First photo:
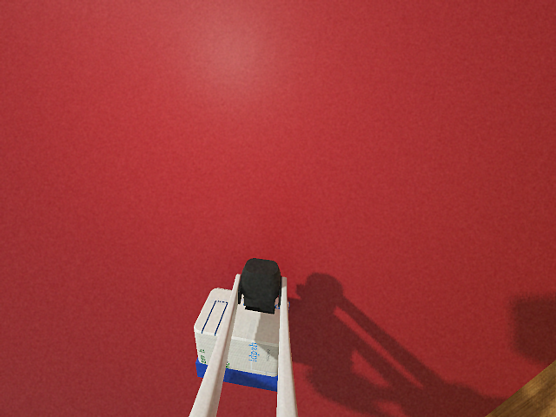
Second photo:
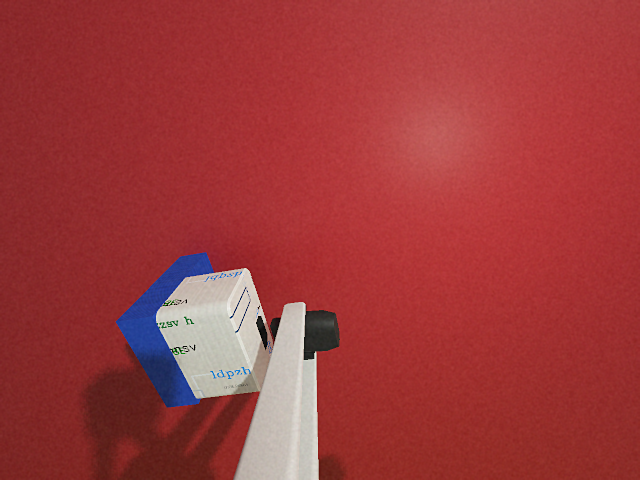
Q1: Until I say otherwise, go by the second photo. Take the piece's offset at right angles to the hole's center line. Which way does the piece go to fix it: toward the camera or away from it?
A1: Away from the camera, 2.5 mm.
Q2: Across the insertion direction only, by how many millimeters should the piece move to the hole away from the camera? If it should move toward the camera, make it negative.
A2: +2.5 mm
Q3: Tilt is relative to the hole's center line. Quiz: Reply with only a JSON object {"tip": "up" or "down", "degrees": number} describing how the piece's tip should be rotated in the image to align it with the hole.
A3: {"tip": "down", "degrees": 4}
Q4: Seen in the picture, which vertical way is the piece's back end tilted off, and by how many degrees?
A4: Down, 4°
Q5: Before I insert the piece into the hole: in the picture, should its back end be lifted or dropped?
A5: Lifted
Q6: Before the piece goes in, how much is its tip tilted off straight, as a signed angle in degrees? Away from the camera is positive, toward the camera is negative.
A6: +3°
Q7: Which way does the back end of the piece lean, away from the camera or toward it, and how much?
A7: Toward the camera, 3 degrees.
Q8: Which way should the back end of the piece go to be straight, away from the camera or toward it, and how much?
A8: Away from the camera, 3 degrees.
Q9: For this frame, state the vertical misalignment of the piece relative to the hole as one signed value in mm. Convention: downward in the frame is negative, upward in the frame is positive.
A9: -2.0 mm
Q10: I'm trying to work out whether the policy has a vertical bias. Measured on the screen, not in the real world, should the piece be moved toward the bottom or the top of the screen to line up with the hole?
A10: Top
